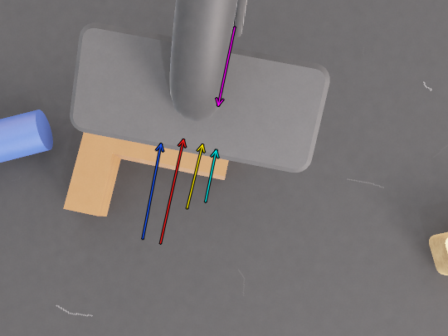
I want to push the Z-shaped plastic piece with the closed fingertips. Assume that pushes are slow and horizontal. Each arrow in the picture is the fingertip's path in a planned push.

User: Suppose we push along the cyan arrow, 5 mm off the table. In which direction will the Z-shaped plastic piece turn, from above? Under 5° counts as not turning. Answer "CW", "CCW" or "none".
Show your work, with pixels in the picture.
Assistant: The push goes from [205, 201] to [216, 150].
In the picture, it goes mostly up.
The center of mass is at [158, 148].
The push's line passes right of the center of mass.
Pushing up, right of the center of mass, turns it counterclockwise.
Answer: CCW
